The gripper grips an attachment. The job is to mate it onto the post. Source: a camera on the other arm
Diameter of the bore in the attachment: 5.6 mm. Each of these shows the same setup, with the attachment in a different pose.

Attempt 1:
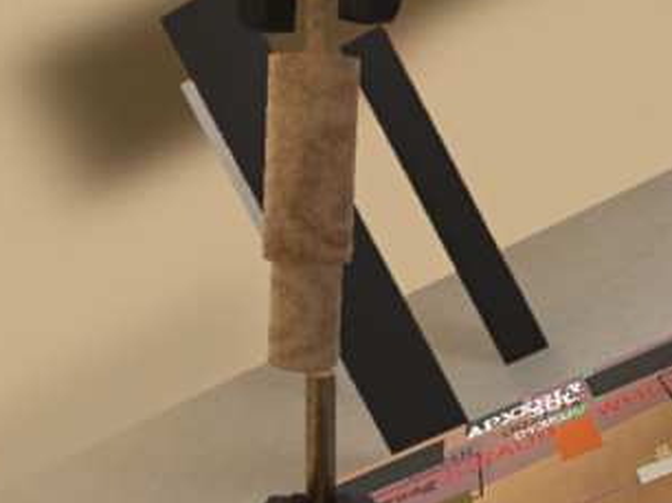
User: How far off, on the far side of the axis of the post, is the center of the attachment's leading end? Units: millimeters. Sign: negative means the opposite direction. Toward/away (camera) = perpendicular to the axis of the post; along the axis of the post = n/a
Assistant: -3
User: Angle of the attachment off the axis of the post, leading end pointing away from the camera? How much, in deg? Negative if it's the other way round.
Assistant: -1
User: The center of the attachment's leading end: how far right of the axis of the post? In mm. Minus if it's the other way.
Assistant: -3
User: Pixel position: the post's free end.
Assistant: (320, 372)
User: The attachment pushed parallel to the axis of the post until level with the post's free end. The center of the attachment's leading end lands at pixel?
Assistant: (302, 377)
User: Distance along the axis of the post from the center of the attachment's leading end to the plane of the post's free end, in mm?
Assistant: 3 mm

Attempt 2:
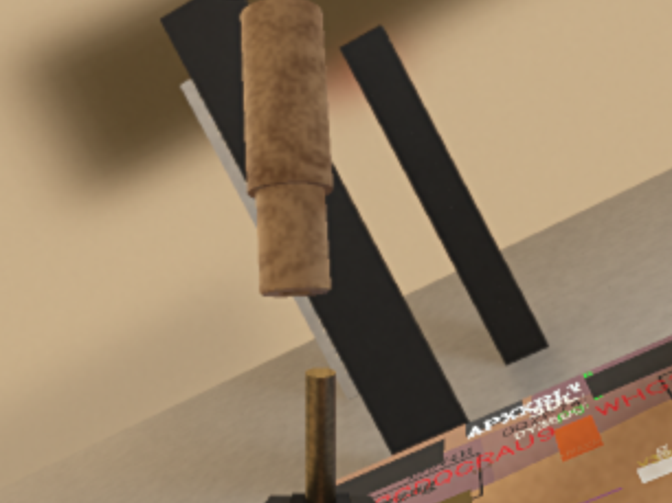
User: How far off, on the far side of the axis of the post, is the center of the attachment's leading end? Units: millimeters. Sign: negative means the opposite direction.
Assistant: -1
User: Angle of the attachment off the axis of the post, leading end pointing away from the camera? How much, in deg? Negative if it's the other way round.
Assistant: -19
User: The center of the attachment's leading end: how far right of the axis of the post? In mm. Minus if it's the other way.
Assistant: -4
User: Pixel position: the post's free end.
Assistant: (320, 372)
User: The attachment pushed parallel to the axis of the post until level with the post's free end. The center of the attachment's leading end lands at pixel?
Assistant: (295, 374)
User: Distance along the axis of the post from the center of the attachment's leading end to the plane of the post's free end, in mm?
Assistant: 14 mm

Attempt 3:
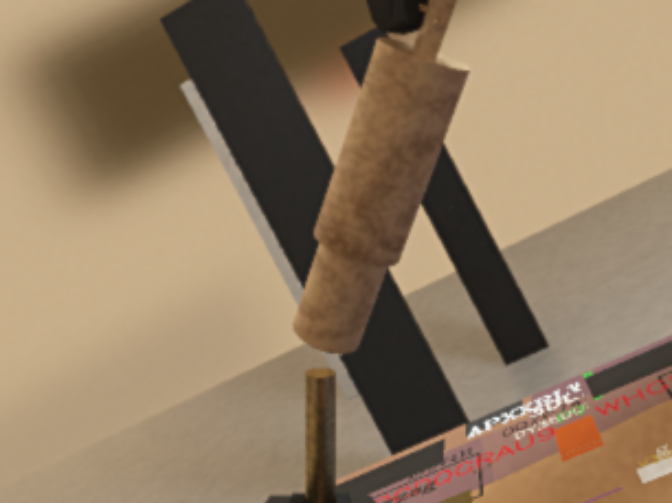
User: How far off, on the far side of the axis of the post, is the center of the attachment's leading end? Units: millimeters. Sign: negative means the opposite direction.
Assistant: 1
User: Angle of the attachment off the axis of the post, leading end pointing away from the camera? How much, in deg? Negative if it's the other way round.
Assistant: 13
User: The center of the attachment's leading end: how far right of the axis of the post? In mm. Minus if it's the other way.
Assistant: 1
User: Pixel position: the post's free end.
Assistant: (320, 372)
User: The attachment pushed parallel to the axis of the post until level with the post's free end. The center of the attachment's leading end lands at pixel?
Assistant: (325, 370)
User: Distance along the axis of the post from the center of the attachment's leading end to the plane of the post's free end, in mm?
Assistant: 6 mm

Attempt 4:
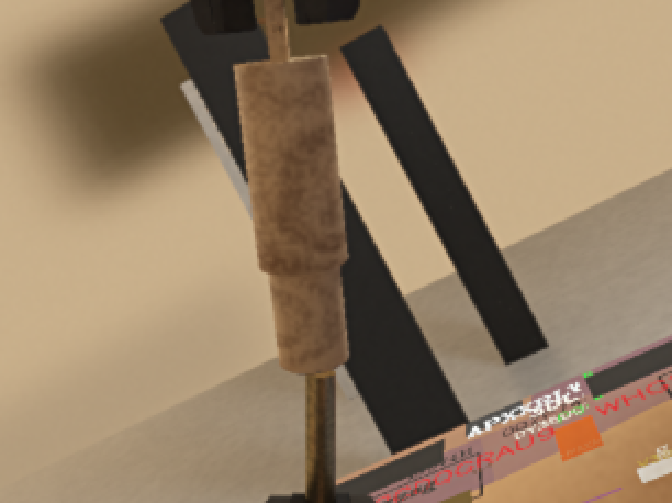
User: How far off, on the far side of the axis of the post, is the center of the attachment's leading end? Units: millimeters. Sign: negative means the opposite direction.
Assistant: -1
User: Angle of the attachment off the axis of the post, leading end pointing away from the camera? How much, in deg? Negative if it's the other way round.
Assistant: 6
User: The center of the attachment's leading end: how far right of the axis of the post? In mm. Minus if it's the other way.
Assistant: -1
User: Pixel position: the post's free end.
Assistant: (320, 372)
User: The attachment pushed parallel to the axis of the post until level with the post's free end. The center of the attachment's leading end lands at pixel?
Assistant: (314, 373)
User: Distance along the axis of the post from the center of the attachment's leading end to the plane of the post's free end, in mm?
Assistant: 2 mm

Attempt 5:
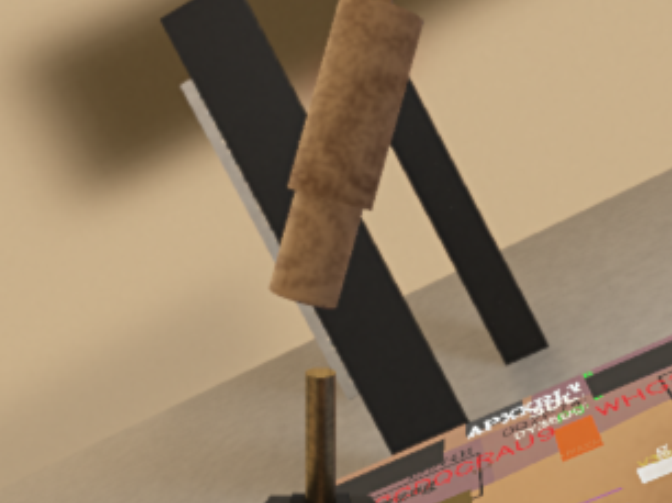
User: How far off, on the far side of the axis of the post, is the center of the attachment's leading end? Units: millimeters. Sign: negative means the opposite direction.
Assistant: 0
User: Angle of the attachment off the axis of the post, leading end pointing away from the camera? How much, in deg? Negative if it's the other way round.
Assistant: -5
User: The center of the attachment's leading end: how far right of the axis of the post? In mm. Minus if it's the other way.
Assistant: -3
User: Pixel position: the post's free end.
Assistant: (320, 372)
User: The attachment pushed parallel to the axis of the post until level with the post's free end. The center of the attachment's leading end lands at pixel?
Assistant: (302, 372)
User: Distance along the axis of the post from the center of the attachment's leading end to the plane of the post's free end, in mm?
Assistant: 12 mm

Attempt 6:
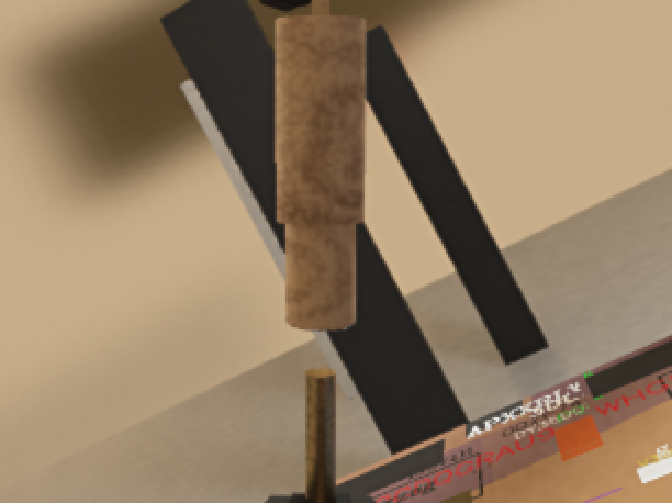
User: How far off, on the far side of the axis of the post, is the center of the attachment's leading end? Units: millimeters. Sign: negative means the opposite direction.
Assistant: 0
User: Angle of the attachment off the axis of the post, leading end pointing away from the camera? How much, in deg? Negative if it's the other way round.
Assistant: 0
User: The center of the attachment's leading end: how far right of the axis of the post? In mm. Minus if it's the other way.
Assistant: 0
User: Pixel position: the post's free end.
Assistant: (320, 372)
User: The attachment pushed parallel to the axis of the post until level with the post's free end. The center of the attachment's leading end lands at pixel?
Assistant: (320, 372)
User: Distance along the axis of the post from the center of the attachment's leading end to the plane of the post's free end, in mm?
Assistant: 9 mm

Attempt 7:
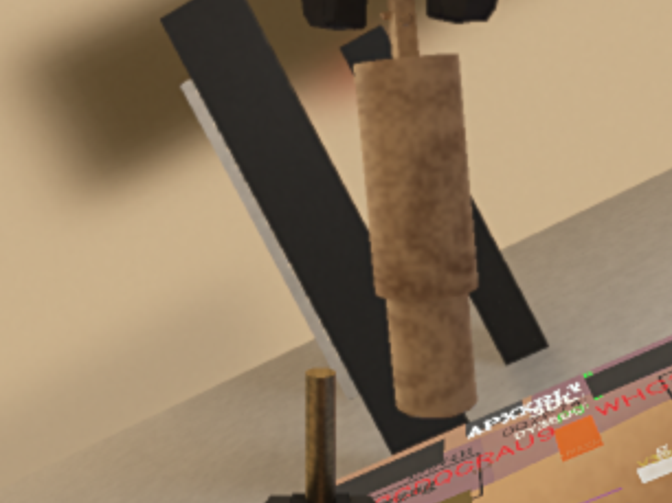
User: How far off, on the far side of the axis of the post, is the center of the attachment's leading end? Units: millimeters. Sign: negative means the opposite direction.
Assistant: -17
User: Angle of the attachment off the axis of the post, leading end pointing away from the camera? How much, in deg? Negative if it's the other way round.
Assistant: 1
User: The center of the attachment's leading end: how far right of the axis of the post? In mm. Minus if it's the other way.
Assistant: 18
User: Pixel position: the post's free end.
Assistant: (320, 372)
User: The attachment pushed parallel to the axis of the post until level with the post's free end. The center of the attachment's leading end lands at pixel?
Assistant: (436, 412)
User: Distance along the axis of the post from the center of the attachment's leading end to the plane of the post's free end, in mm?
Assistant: 1 mm

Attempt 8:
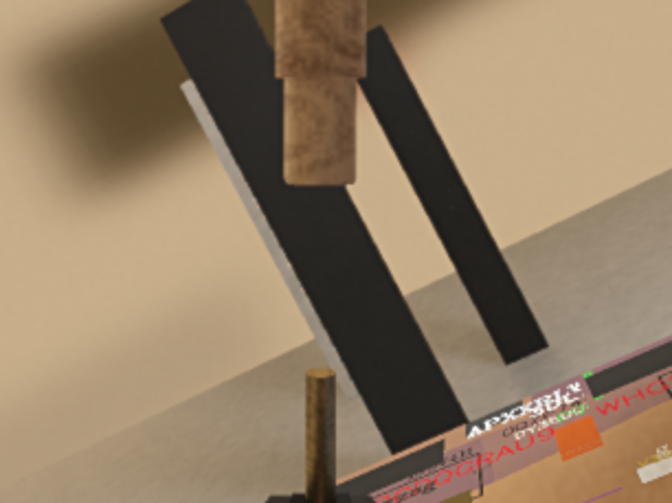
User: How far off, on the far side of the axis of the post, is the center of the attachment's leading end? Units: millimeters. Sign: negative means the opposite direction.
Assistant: 0
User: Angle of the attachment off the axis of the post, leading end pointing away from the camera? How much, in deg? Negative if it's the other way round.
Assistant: 0
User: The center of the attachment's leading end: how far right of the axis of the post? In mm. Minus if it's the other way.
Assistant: 0
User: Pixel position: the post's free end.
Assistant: (320, 372)
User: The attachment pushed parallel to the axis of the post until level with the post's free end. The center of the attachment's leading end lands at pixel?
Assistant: (320, 372)
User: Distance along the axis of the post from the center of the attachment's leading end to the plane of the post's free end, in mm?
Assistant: 32 mm
